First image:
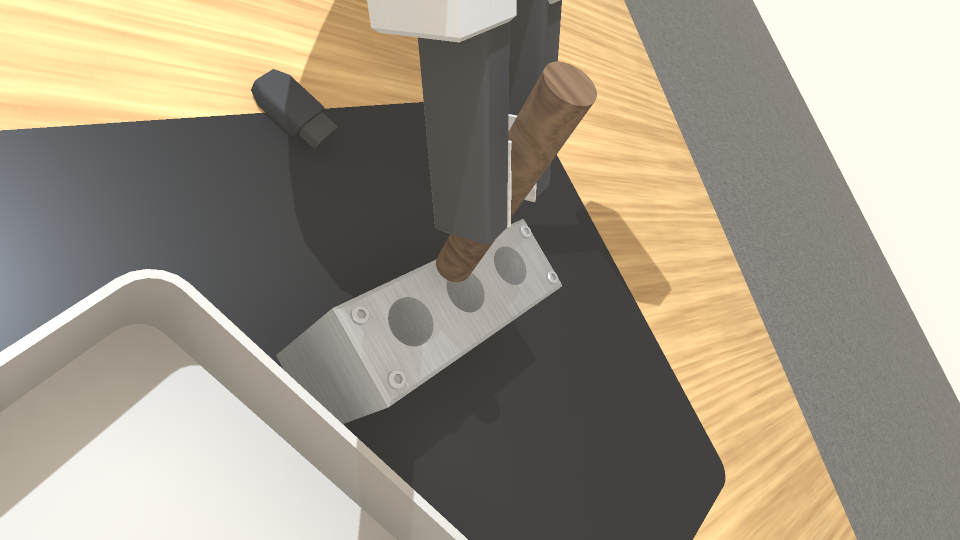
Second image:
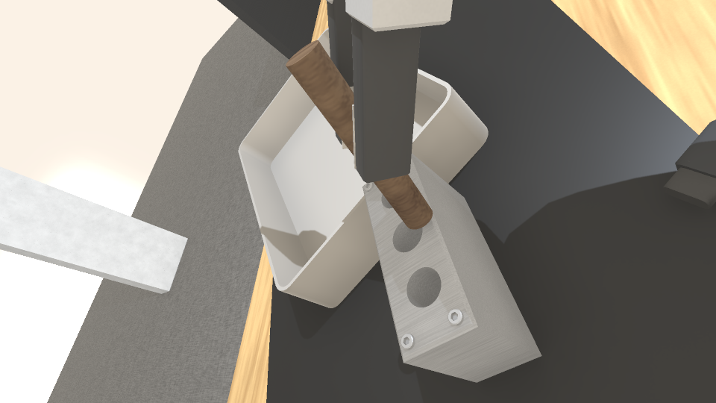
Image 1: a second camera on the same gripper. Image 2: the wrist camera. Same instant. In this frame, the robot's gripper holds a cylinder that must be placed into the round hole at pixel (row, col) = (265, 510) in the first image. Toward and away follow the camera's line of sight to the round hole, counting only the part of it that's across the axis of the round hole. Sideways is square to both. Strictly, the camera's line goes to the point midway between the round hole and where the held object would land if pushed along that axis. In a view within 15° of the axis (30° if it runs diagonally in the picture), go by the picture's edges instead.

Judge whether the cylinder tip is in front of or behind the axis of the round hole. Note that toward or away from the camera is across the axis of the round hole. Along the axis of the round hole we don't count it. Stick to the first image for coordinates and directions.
In front

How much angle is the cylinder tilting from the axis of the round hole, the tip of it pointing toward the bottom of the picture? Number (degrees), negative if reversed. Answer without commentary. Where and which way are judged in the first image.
12

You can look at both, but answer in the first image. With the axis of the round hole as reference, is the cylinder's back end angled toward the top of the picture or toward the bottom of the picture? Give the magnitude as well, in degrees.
12 deg up

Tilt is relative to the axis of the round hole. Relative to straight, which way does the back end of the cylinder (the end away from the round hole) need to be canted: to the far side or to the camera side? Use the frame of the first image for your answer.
Far side

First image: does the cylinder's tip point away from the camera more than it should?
yes
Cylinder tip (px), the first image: [453, 265]
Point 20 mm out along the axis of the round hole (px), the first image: [546, 244]
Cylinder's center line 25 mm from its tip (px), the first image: [479, 226]
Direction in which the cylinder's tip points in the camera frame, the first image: [-0.35, 0.47, 0.81]
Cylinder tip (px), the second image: [419, 217]
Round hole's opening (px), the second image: [423, 286]
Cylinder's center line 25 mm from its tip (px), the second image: [390, 177]
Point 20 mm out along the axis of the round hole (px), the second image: [391, 270]
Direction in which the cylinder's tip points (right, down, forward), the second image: [0.53, 0.65, 0.54]
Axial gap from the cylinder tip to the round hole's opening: 3 mm
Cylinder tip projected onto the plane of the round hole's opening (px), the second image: [423, 220]
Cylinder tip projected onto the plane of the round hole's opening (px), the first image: [449, 268]

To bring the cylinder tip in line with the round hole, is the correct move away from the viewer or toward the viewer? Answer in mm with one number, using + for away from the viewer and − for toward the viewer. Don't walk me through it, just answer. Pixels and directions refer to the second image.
-18
